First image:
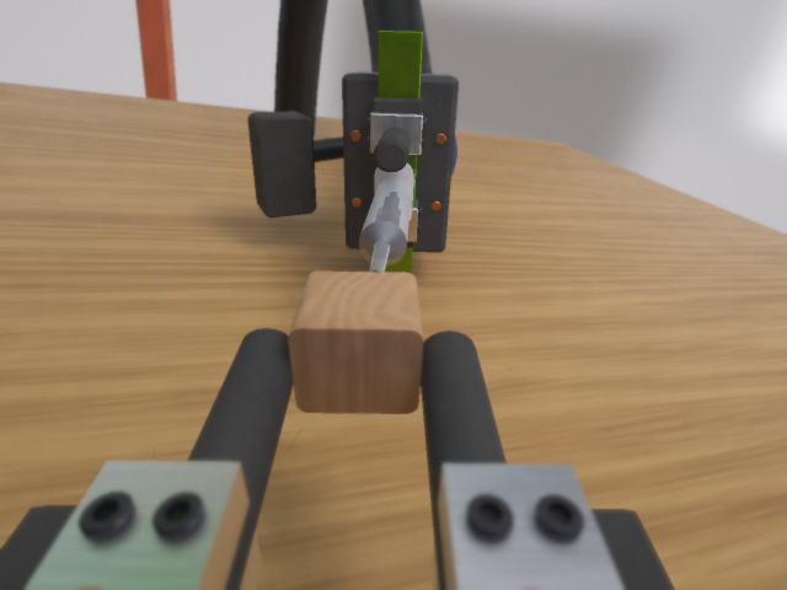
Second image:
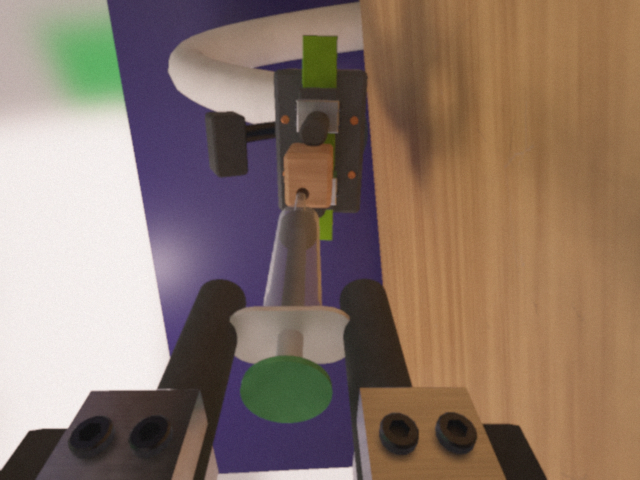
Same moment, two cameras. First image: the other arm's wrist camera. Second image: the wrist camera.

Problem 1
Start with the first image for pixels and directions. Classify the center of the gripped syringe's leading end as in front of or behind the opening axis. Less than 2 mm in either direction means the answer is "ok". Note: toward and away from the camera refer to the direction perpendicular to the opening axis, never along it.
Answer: ok
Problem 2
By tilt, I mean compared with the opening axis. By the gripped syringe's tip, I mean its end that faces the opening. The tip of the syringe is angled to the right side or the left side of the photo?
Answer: It is angled to the left side.
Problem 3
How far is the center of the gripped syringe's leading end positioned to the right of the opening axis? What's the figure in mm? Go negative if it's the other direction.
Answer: -2.8
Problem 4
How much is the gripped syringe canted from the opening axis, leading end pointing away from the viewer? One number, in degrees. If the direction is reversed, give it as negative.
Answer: -4
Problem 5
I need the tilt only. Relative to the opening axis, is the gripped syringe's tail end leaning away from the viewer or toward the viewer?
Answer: Away
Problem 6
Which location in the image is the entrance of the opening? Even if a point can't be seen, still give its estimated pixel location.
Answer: (385, 298)
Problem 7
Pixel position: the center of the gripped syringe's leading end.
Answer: (375, 276)
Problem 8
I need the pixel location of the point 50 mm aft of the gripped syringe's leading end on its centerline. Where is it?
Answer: (388, 218)
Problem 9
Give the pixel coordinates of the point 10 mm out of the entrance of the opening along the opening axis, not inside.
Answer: (386, 278)
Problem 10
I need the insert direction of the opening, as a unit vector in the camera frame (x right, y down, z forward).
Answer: [0.01, 0.52, -0.86]
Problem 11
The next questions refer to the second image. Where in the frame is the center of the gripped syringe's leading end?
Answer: (300, 196)
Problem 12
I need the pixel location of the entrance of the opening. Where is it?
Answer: (302, 194)
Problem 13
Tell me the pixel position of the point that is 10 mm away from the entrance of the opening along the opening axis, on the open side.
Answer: (300, 201)
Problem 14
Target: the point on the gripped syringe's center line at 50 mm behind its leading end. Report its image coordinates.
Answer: (296, 259)
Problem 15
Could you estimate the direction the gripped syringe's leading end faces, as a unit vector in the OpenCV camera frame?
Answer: [-0.02, -0.49, 0.87]
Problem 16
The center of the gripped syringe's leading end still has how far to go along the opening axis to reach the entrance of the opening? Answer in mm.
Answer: 11.6 mm
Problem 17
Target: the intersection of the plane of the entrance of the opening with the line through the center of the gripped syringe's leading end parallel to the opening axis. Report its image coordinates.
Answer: (303, 188)
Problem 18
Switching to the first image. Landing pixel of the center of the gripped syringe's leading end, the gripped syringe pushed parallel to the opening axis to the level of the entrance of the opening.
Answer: (374, 299)
